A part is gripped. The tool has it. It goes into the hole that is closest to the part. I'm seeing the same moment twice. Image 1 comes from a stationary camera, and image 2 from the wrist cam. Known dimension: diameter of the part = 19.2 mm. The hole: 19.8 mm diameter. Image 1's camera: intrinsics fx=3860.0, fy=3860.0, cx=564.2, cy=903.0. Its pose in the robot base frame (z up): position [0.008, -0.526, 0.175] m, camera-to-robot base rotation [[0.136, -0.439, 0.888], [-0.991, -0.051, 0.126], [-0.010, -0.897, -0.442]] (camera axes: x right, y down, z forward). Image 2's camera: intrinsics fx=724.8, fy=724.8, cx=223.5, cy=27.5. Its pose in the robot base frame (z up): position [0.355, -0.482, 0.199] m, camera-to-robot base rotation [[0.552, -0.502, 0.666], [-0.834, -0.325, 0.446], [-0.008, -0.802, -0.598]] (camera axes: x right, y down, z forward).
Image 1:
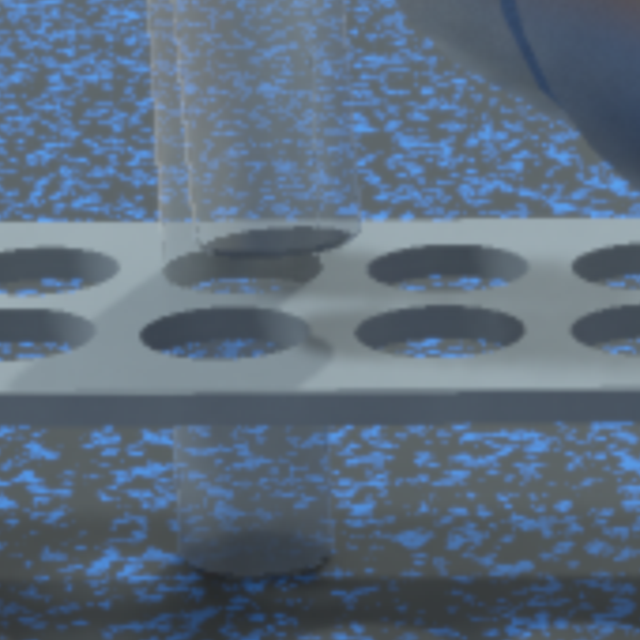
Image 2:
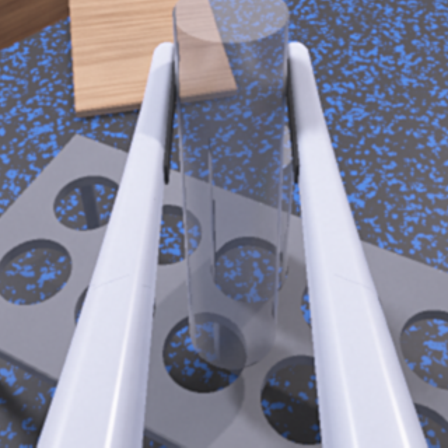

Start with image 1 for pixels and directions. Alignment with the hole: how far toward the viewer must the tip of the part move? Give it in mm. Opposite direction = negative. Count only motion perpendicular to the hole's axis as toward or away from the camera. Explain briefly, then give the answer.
Image 1: lower end at (278, 242), hole at (225, 332)
Image 2: lower end at (233, 332), hole at (204, 351)
Let g be the gap along the axis, d the offset away from image 1's camera, and s the offset to the right in image 1
s ≈ 6.6 mm
In image 1 it looks 10.0 mm out along the axis: 0.95 g + 0.3 d = 10.0
In image 2 it looks 3.4 mm out along the axis: 0.49 g + 0.79 d - 0.36 s = 3.4
Solving: g = 10.2 mm, d = 1.0 mm
Answer: 1.0

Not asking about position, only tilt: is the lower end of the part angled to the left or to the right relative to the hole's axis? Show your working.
Lower end at (278, 242)
20 mm back along its center line: (264, 66)
If it were straight, that would be at (271, 69)
The difference has a component of 7.0 px to the left
At about 8.9 px/mm, that's 7.0 / 8.9 = 0.8 mm
Its upper end leans asin(0.8 / 20) = 2° that way, so its lower end points to the right
Answer: Right

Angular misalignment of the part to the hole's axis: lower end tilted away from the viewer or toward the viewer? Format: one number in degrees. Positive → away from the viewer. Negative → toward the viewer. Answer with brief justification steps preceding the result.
Lower end at (278, 242)
20 mm back along its center line: (264, 66)
If it were straight, that would be at (271, 69)
The difference has a component of 4.1 px away from the viewer
At about 2.19 px/mm, that's 4.1 / 2.19 = 1.9 mm
Its upper end leans asin(1.9 / 20) = 5° that way, so its lower end points toward the viewer
Answer: -5

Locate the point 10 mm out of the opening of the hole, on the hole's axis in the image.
(220, 248)

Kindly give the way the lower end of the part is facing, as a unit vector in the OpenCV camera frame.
[0.06, 0.93, 0.36]

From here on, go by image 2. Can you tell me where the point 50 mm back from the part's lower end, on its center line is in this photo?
(231, 161)

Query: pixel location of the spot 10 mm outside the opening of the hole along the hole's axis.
(203, 327)

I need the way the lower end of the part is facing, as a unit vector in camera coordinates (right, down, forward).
[0.01, 0.86, 0.51]

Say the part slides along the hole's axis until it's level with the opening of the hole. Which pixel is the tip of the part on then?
(233, 356)

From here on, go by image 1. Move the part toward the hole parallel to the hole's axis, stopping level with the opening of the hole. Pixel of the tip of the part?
(282, 327)
